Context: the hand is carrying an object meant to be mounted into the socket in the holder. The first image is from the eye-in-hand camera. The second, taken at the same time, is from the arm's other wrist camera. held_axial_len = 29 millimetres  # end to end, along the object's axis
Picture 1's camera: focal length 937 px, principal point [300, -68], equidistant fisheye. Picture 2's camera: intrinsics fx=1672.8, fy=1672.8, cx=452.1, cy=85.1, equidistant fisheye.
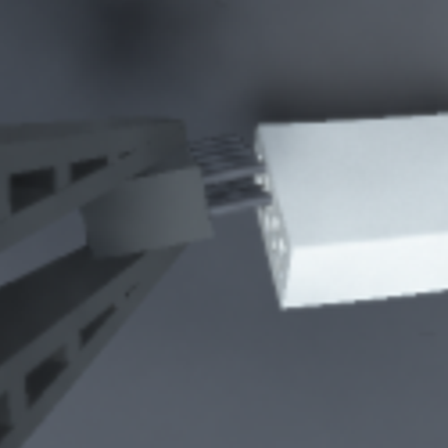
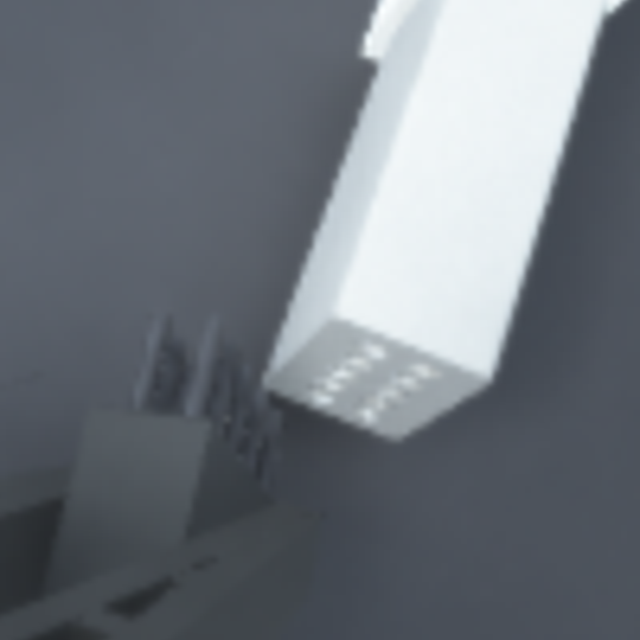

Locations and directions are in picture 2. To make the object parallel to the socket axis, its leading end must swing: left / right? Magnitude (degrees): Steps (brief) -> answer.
Leading end at [222, 366]
10 mm back along its center line: [198, 466]
If it were straight, that would be at [185, 464]
The difference has a component of 13.0 px right
At about 10.99 px/mm, that's 13.0 / 10.99 = 1.2 mm
Its rear end leans asin(1.2 / 10) = 7° that way, so its leading end points left
=> 7° right
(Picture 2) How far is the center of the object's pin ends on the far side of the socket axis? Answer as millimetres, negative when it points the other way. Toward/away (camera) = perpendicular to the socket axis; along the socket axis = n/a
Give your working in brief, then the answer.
Picture 2: leading end at [222, 366], socket at [368, 383]
Picture 1: leading end at [252, 167], socket at [269, 214]
Let g be the gap along the axis, d the offset away from picture 2's camera, and s the offset to the right in picture 2
s ≈ -13.5 mm
In picture 2 it looks 3.0 mm out along the axis: 0.96 g + 0.29 d + 0.01 s = 3.0
In picture 1 it looks -7.8 mm across the axis (down is positive): -0.63 d + 0.77 s = -7.8
Solving: g = 4.5 mm, d = -4.1 mm
=> -4.1
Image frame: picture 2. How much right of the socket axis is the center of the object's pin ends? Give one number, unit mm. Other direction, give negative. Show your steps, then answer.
Leading end at [222, 366], socket at [368, 383]
Gap along the axis ≈ 4.5 mm
Pushed straight in, it lands at [238, 323]
Its miss has a component of 142.5 px left
Scale that way ≈ 10.52 px/mm
Offset = 142.5 / 10.52 = 13.5 mm
=> -13.5
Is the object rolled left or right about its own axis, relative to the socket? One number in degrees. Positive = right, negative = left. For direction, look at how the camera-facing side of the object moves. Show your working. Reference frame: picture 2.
Across its leading end, its midline runs from [187, 363] to [257, 370]
Matched to the socket, that would run from [186, 356] to [257, 377]
So it's rolled about 30° left
=> -30
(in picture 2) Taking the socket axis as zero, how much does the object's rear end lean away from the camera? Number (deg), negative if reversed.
-5
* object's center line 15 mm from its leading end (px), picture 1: [162, 185]
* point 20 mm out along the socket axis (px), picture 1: [154, 220]
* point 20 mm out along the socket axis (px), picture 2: [302, 576]
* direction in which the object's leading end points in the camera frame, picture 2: [0.16, -0.83, 0.53]
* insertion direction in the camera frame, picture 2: [0.29, -0.84, 0.46]
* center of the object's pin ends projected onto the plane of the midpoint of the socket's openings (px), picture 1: [280, 165]
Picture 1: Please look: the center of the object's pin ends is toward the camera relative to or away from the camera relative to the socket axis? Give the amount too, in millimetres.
11.6 mm toward
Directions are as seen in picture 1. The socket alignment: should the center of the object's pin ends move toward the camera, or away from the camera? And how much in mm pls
11.6 mm away
